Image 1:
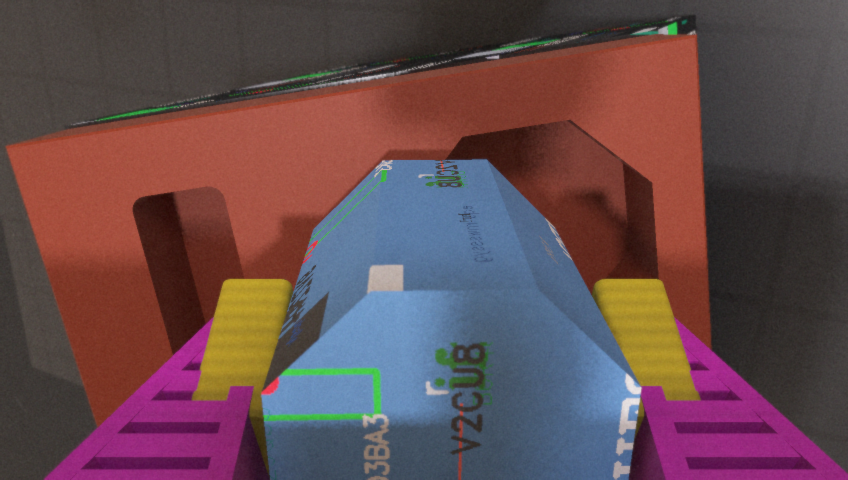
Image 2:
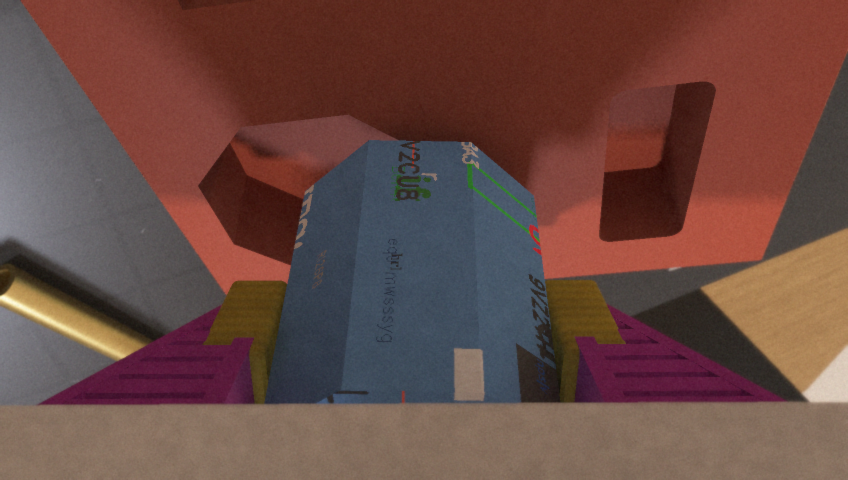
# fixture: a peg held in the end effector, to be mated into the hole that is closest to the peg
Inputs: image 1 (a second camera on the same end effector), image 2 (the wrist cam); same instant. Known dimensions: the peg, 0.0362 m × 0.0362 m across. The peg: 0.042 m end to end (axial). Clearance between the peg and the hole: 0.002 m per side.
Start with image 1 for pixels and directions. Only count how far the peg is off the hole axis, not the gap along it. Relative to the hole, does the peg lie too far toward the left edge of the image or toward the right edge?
It lies too far toward the left edge.
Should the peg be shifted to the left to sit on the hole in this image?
No
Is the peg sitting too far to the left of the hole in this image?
Yes
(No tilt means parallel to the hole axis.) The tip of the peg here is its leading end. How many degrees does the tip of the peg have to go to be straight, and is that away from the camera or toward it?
6°, away from the camera
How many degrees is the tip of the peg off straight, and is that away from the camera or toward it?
6°, toward the camera
